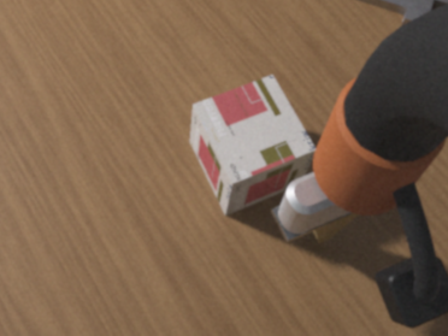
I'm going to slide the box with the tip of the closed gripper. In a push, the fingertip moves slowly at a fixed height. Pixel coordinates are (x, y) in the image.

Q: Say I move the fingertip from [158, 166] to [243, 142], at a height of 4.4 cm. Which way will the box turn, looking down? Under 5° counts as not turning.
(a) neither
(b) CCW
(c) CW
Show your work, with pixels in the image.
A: In the image, it goes mostly right.
The center of mass is at [248, 145]. Projected to the push's height, it's at [250, 140].
The push's line passes through the center of mass.
Pushing right, through the center of mass, slides it with almost no turn.
Answer: a
